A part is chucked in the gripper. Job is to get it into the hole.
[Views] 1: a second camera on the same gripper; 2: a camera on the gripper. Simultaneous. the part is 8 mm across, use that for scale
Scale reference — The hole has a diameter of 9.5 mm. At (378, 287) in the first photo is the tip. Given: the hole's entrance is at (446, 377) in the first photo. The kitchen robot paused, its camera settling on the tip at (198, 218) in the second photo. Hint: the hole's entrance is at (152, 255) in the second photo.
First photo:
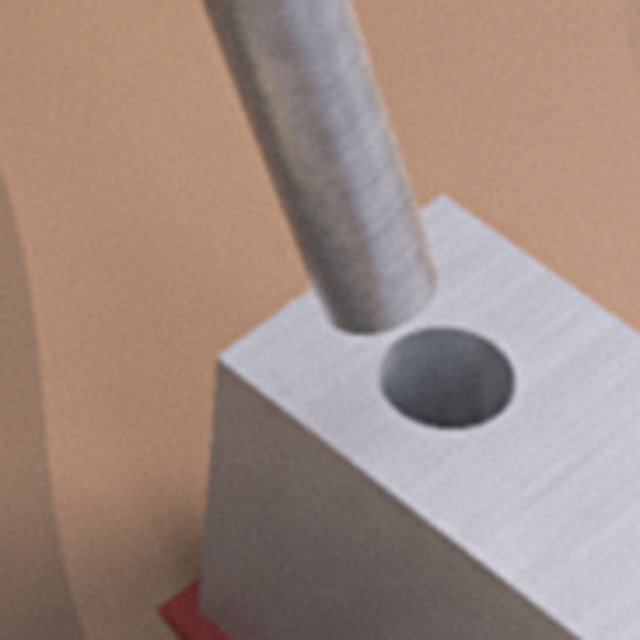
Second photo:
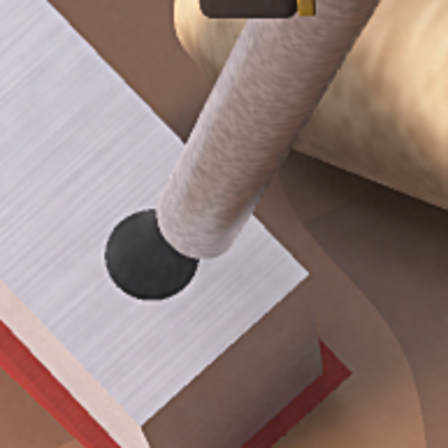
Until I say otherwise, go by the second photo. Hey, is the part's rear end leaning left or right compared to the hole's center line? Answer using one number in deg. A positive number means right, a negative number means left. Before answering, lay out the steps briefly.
Tip at (198, 218)
30 mm back along its center line: (284, 61)
If it were straight, that would be at (153, 54)
The difference has a component of 123.9 px right
At about 12.52 px/mm, that's 123.9 / 12.52 = 9.9 mm
Its rear end leans asin(9.9 / 30) = 19° that way, so its tip points left
=> 19
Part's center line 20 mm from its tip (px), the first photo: (297, 59)
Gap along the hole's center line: 8.4 mm
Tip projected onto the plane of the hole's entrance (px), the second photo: (208, 255)
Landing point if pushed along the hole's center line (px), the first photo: (365, 377)
